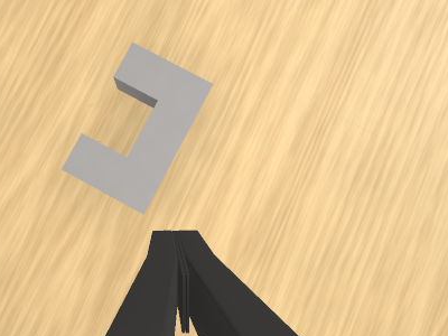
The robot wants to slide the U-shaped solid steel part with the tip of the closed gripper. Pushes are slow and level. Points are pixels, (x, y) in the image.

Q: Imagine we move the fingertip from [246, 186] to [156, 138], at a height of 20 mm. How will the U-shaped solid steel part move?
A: It slides along with almost no turn.
